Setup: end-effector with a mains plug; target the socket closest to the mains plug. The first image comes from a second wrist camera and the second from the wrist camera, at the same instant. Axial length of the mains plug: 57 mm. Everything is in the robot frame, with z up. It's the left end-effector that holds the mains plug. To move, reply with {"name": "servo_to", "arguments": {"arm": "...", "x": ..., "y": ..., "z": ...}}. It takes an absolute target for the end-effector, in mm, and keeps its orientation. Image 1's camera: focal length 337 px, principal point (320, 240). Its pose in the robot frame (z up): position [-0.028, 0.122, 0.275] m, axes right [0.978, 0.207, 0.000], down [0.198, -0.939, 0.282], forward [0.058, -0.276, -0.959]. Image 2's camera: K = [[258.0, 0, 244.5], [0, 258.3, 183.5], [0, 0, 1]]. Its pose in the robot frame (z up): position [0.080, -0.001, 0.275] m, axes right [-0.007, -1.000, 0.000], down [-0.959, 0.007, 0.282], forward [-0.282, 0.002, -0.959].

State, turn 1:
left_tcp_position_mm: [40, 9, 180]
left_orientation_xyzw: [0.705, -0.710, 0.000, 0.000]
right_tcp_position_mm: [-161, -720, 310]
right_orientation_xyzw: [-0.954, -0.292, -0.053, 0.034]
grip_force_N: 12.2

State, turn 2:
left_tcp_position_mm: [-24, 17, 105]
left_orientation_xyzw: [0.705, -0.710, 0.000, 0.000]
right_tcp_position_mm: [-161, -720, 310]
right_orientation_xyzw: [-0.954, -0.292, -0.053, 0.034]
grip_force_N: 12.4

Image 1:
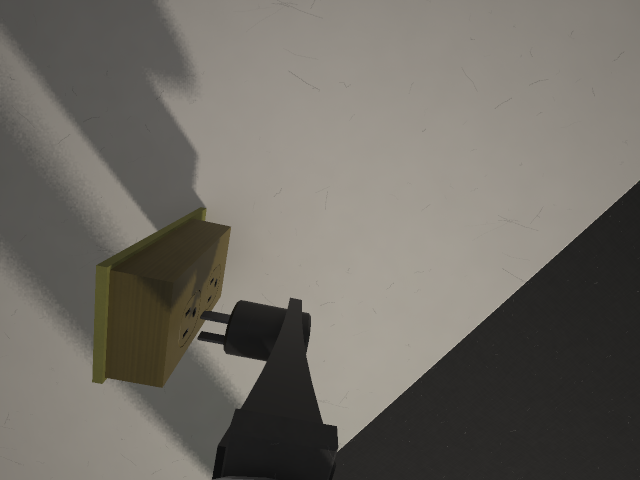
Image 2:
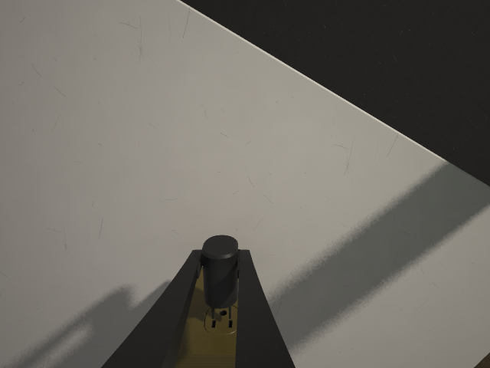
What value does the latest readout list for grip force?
12.4 N
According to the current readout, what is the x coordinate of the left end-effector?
-24
